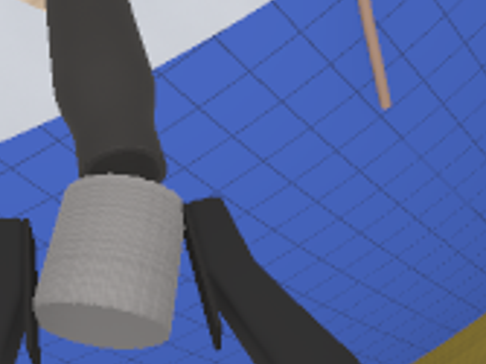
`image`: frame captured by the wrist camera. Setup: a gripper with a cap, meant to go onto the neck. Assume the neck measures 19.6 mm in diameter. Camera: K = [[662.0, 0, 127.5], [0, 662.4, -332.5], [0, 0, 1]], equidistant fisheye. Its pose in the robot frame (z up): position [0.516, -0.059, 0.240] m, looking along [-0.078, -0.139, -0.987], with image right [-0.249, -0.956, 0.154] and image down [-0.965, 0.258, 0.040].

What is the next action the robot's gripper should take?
Tilt the cap's tail end 18° to the right and 8° nearer to the camera, pivoting on its leading end. Shift the cap 1.3 mm to the right and 2.6 mm further from the camera. Then guide it straight on.

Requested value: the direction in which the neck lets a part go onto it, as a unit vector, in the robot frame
[0.00, 0.00, -1.00]

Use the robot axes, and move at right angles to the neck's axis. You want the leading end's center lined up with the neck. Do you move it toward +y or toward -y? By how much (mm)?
0.9 mm -y

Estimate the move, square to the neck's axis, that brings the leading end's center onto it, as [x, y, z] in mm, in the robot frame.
[-2.7, -0.9, 0.0]

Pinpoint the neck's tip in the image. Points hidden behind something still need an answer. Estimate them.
(124,175)

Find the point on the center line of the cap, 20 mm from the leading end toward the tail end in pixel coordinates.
(108,284)

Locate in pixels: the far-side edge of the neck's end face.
(129,201)

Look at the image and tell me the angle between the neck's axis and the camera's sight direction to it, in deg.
47

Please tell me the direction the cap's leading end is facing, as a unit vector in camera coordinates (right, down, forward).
[0.15, -0.21, 0.97]

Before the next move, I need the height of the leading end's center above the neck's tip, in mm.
11.5

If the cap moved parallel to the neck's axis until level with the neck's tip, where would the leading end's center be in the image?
(116,169)

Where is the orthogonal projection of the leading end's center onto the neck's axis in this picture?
(132,211)
